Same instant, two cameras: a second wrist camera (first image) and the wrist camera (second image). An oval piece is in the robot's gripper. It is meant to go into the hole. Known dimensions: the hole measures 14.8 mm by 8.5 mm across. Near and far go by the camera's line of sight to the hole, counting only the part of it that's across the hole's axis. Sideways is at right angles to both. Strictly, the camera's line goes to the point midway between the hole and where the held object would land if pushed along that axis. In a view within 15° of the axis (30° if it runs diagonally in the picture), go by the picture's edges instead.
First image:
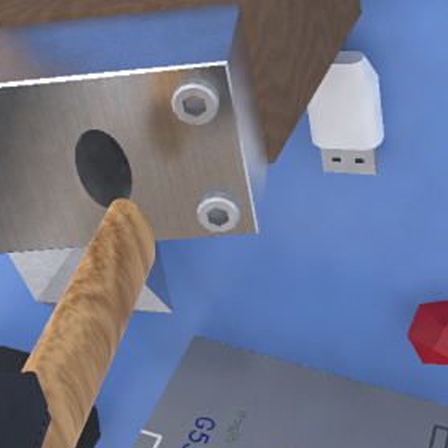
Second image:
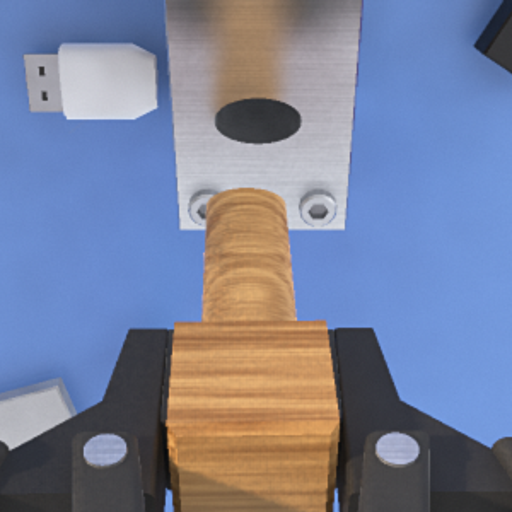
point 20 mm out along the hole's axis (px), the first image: (71, 250)
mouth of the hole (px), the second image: (258, 121)
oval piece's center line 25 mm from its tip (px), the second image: (248, 287)
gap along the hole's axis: 14 mm
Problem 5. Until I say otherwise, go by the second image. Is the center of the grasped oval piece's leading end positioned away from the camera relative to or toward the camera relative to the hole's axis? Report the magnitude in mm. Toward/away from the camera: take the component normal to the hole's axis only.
7 mm away
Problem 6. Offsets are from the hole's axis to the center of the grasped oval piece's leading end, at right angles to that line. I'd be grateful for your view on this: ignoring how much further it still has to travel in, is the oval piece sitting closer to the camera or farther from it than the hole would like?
farther
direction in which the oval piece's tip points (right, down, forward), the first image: [0.14, -0.51, 0.85]
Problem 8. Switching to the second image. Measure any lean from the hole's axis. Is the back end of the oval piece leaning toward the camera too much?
Yes
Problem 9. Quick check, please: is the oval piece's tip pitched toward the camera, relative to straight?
No
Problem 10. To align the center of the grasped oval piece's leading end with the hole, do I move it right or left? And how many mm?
2 mm right
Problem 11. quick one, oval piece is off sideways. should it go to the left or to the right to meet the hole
to the right
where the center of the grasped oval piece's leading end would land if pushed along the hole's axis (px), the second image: (246, 158)
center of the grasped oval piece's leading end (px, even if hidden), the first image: (132, 233)
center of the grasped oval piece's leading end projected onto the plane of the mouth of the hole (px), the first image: (150, 177)
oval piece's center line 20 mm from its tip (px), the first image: (86, 330)
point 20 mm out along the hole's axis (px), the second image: (258, 185)
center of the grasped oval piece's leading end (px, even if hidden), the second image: (246, 204)
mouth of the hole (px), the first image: (103, 170)
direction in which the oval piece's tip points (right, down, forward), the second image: [-0.03, -0.62, 0.78]
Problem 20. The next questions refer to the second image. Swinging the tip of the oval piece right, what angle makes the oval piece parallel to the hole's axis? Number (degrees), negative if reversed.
+0.9
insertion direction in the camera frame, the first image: [0.04, -0.51, 0.86]
